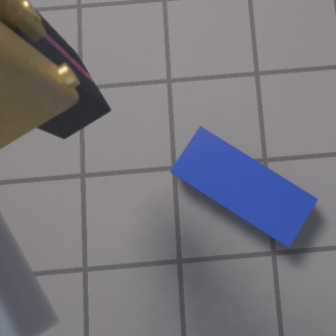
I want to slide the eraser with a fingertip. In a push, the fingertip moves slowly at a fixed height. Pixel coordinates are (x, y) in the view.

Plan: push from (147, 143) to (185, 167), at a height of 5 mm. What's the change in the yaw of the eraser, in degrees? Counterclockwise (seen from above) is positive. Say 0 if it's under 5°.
0
